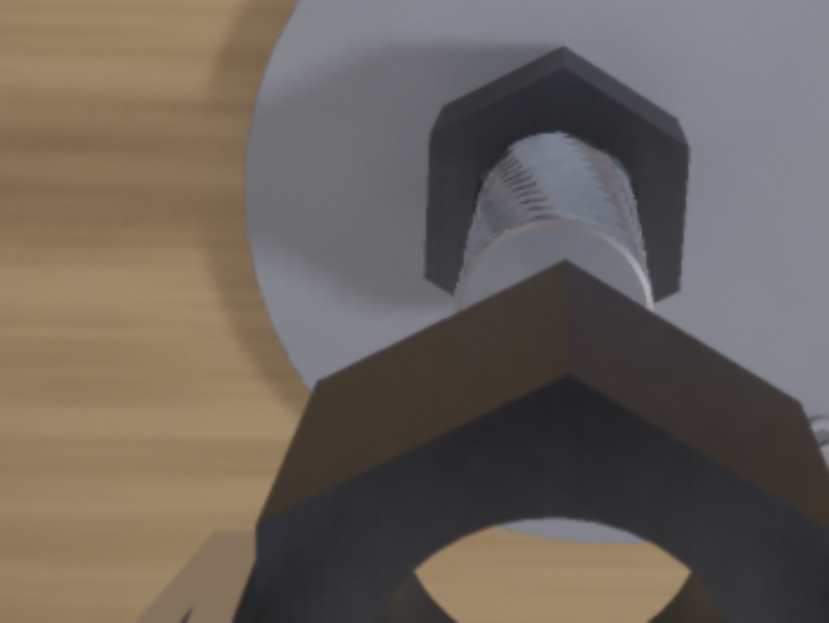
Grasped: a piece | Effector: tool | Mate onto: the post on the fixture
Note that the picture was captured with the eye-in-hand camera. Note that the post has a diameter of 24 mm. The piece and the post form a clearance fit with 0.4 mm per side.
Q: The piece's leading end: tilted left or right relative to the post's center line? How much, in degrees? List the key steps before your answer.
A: Leading end at (552, 516)
10 mm back along its center line: (552, 592)
If it were straight, that would be at (551, 589)
The difference has a component of 0.6 px right
At about 13.65 px/mm, that's 0.6 / 13.65 = 0.0 mm
Its tail end leans asin(0.0 / 10) = 0° that way
Answer: 0°
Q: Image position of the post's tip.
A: (554, 316)
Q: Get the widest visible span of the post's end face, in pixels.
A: 187 px
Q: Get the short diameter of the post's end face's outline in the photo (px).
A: 177 px
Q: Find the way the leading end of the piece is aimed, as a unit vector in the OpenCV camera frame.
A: [0.00, -0.19, 0.98]
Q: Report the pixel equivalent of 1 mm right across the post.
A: 8.6
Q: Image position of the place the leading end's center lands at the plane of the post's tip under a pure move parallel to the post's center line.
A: (555, 318)
